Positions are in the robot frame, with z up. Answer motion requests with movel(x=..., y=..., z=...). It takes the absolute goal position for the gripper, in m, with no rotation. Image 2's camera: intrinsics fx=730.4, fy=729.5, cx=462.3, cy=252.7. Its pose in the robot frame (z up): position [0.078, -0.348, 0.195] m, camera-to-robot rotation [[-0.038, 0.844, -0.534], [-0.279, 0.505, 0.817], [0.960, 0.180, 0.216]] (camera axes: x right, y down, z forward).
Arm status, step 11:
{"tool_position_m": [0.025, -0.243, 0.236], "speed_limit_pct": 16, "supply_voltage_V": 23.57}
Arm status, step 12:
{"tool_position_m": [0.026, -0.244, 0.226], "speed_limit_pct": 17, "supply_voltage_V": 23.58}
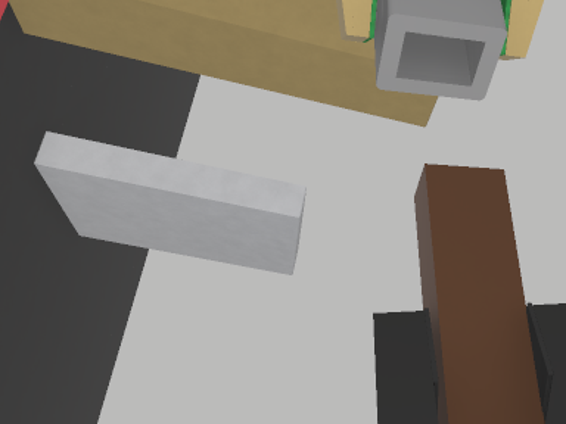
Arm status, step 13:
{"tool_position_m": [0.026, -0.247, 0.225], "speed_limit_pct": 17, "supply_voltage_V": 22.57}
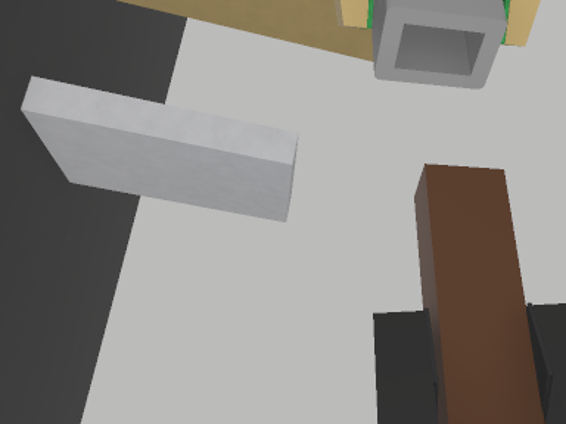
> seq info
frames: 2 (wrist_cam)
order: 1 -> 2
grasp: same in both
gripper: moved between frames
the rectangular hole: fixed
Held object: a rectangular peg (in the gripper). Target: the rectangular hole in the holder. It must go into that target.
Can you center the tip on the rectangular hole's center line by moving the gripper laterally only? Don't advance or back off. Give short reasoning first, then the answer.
Now at [0.026, -0.247, 0.225]
Move by [0.000, 0.000, -0.001]
x: 0.026 + 0.000 = 0.026
y: -0.247 + 0.000 = -0.247
z: 0.225 - 0.001 = 0.224
=> movel(x=0.026, y=-0.247, z=0.224)
